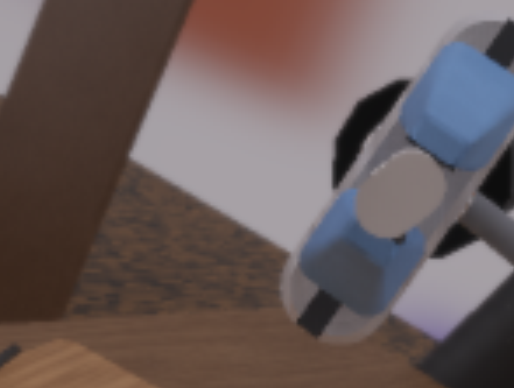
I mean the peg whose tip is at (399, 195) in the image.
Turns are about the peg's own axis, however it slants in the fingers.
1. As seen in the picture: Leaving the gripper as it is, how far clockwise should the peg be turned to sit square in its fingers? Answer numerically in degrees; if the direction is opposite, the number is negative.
-16
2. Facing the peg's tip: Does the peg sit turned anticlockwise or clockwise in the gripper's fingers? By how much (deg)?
16° clockwise
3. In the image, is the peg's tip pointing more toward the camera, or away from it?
toward
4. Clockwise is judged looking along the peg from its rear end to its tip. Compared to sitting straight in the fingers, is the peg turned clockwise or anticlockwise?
anticlockwise
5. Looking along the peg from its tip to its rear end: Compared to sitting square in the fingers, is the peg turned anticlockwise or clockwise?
clockwise
